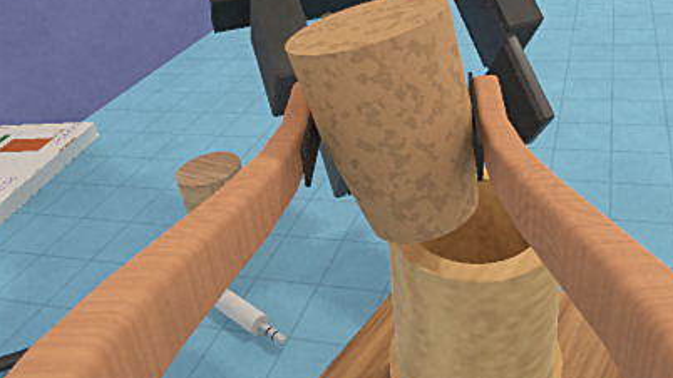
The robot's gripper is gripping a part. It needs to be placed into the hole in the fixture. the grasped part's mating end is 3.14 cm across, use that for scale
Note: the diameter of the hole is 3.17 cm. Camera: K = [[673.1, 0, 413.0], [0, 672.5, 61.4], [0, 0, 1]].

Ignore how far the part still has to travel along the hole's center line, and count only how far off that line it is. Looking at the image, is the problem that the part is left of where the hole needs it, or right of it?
It's left of it.
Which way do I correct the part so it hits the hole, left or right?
right
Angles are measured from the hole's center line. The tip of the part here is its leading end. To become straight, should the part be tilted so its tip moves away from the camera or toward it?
It should be tilted so its tip moves away from the camera.
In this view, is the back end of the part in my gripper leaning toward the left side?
Yes
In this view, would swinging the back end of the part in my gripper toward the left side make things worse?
Yes
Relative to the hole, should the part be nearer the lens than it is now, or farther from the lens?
Farther
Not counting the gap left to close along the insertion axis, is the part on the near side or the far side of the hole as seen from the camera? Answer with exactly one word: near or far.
near
